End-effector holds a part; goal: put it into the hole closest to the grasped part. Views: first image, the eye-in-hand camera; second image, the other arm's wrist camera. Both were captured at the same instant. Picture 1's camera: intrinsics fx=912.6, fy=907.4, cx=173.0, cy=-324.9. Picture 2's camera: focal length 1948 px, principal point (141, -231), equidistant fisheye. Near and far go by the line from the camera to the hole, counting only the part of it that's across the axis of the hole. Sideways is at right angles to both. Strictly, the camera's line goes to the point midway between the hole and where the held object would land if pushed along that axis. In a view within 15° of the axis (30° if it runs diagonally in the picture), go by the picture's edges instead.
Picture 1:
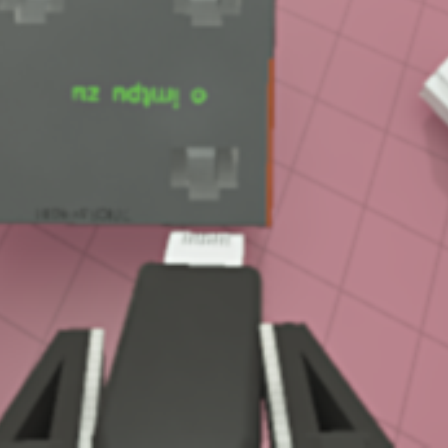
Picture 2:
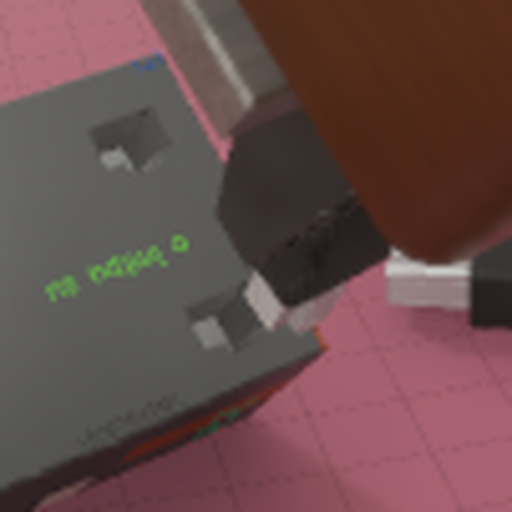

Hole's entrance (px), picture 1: (204, 167)
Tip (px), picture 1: (207, 255)
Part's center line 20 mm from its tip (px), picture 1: (197, 325)
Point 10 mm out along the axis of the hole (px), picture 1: (206, 197)
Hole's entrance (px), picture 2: (227, 314)
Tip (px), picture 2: (289, 296)
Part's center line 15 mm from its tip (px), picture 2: (315, 250)
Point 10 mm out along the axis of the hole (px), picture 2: (252, 290)
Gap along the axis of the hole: 18.4 mm
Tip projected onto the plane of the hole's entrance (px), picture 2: (241, 341)
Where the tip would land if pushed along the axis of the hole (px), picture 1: (203, 192)

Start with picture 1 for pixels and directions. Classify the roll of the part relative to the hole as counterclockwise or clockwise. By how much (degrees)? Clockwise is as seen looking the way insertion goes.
2.4° counterclockwise

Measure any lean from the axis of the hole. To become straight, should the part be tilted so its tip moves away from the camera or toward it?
It should be tilted so its tip moves toward the camera.

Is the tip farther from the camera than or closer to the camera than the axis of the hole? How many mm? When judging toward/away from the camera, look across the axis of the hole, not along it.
4.6 mm farther

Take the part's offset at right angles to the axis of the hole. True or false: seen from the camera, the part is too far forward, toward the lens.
False

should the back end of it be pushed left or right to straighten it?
right

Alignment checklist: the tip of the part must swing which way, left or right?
left

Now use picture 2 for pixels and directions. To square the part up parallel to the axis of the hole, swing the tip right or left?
Left

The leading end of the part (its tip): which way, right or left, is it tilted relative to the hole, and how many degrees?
Right, 8.2°
